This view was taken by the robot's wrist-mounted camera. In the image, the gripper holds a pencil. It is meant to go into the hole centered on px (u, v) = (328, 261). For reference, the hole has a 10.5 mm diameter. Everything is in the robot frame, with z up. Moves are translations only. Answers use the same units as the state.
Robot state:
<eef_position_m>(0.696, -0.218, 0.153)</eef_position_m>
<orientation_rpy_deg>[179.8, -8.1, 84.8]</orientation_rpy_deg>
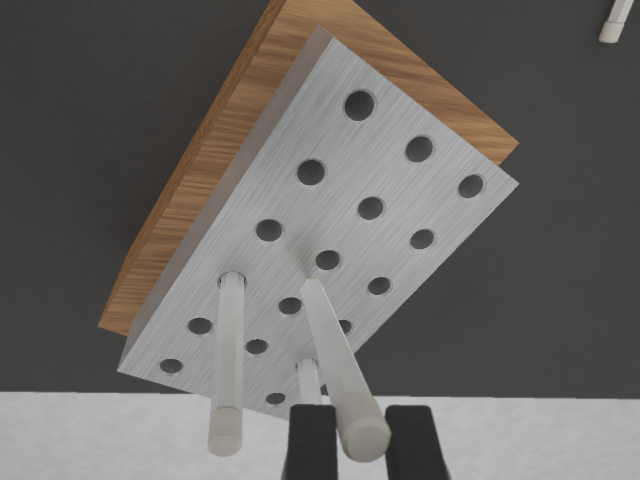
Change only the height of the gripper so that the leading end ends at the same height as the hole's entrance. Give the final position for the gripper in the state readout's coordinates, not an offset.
(0.696, -0.218, 0.153)
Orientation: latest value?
[179.8, -8.1, 84.8]
